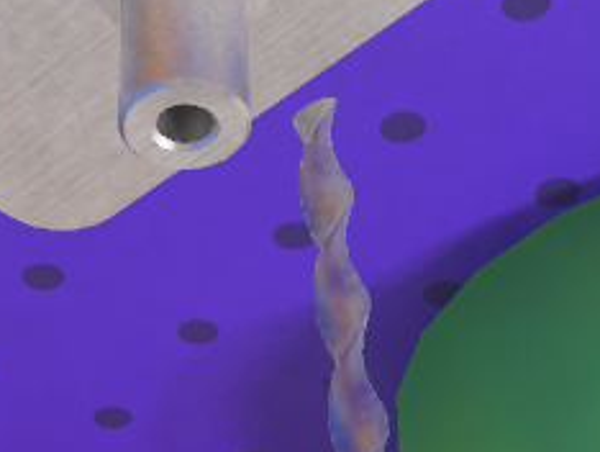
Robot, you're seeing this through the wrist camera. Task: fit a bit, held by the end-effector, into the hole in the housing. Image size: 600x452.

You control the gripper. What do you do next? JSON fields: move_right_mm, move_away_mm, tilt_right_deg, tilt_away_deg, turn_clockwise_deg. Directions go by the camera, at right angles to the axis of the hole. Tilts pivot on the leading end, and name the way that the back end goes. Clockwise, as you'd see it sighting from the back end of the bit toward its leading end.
{"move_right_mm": -8.8, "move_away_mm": 2.7, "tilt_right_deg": -3, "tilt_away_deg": 0, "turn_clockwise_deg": 0}
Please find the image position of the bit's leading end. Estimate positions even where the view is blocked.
[314, 111]
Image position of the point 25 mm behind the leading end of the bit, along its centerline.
[358, 421]
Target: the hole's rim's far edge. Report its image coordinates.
[186, 147]
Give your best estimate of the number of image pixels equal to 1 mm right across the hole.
14.7
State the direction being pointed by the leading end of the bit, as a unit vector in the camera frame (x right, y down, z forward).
[-0.06, -0.77, 0.63]
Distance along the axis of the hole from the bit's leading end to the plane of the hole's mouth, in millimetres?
1.3 mm
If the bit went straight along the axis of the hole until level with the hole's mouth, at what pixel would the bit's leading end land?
[313, 96]
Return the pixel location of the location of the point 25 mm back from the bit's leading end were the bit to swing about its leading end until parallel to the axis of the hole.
[335, 423]
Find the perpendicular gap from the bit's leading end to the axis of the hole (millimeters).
9.2 mm
